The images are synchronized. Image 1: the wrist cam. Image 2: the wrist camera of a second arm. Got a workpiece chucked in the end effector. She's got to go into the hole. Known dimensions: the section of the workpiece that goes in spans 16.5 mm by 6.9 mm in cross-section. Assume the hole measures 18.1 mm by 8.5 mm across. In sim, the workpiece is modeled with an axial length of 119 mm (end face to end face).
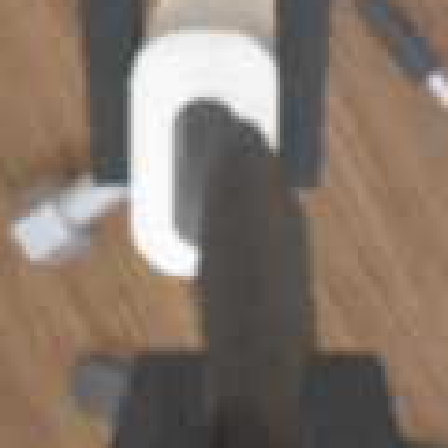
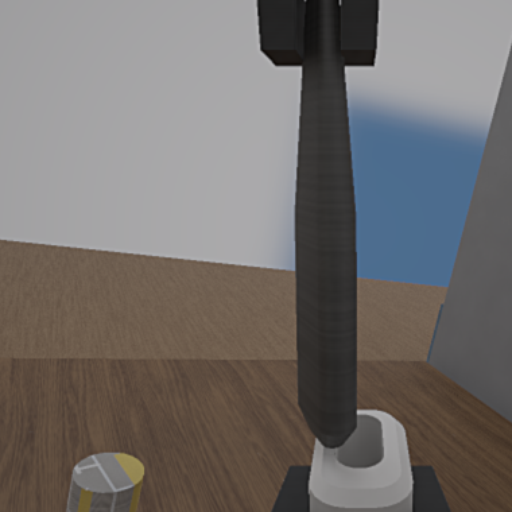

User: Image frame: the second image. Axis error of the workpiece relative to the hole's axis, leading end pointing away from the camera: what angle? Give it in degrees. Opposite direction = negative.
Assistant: 0
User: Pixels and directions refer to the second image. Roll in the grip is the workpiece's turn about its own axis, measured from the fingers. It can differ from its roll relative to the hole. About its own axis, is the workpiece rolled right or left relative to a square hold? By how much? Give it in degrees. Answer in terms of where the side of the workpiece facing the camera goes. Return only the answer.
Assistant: 27° right
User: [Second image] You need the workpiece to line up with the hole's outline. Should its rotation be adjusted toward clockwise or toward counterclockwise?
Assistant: It should be adjusted toward clockwise.
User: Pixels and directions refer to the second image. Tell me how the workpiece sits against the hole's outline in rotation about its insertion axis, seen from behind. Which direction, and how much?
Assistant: Counterclockwise, 27 degrees
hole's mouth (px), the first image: [205, 174]
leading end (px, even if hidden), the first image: [257, 174]
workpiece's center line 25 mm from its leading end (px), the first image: [257, 257]
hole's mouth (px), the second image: [359, 438]
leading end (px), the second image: [326, 434]
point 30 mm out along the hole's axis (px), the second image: [359, 278]
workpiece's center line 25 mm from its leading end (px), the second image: [324, 300]
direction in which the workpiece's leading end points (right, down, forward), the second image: [0.00, 0.99, 0.14]
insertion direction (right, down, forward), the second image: [0.00, 0.99, 0.15]
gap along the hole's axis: 1.0 mm
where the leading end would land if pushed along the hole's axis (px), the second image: [326, 439]
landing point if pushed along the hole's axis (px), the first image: [257, 171]
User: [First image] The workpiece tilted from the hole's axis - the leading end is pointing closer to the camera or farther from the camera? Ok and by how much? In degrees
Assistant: 0°
